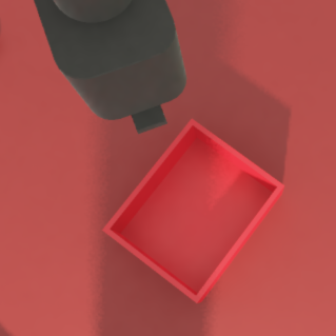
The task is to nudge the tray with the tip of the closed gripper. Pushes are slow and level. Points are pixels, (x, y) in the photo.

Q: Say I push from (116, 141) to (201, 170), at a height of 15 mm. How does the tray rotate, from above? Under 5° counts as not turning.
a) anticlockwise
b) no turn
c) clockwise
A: c
